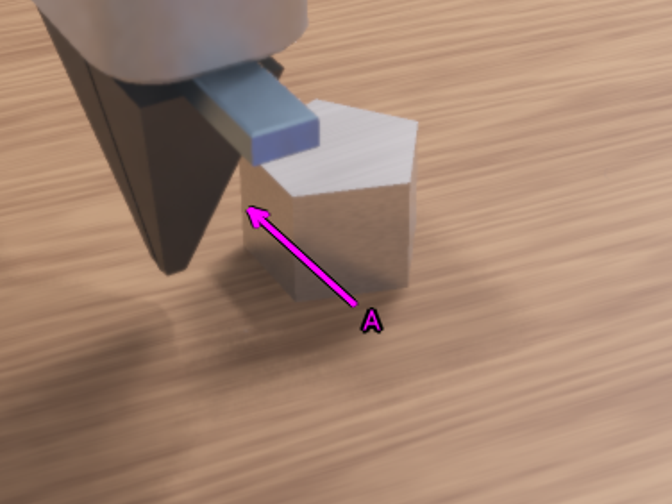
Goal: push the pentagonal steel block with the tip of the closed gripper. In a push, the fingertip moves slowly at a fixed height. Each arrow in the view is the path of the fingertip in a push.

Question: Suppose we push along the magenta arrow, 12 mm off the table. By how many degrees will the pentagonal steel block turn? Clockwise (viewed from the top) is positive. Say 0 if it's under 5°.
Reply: 51
